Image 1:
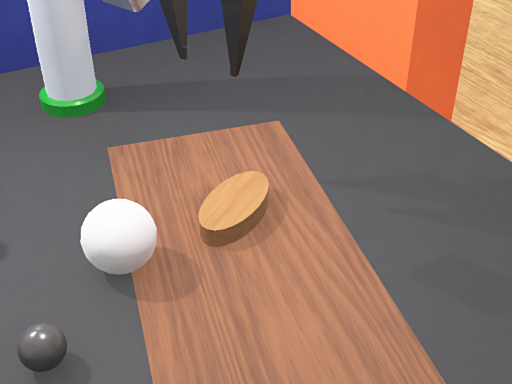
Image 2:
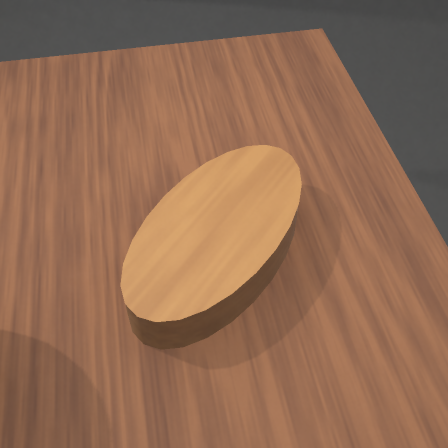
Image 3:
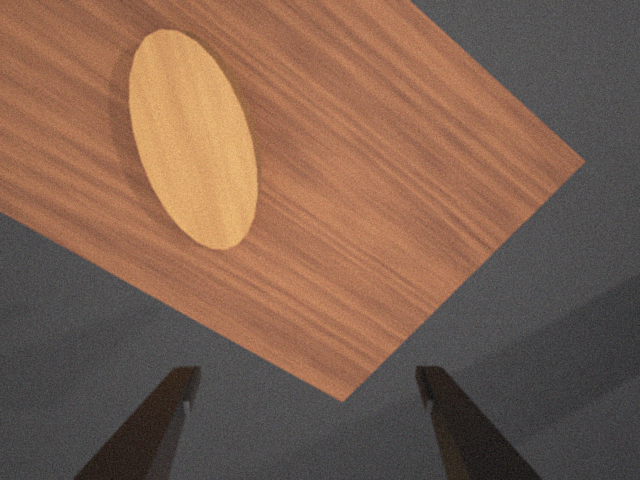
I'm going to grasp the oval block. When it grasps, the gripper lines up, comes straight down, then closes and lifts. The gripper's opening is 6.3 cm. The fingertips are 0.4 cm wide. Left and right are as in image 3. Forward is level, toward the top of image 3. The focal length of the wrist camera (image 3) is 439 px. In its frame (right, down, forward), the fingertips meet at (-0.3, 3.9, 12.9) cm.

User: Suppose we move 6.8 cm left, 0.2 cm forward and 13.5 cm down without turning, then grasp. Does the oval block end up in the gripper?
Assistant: No.
